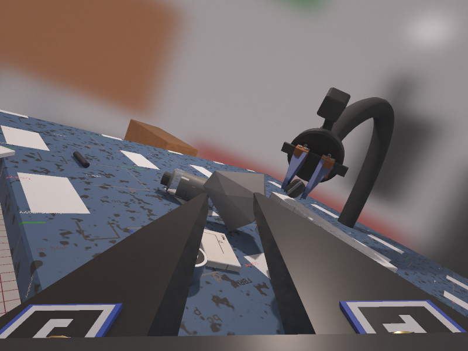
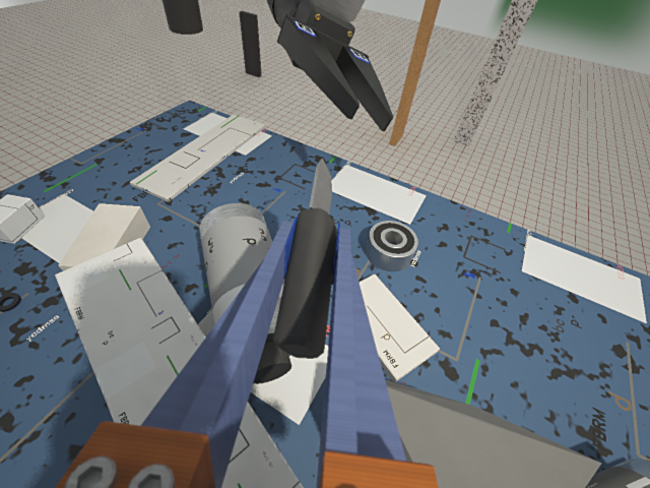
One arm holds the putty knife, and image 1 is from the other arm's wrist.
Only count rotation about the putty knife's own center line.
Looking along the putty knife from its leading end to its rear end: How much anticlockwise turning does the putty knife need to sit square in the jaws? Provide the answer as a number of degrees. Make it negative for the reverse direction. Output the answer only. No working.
25

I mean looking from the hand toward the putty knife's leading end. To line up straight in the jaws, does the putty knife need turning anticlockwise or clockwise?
Clockwise
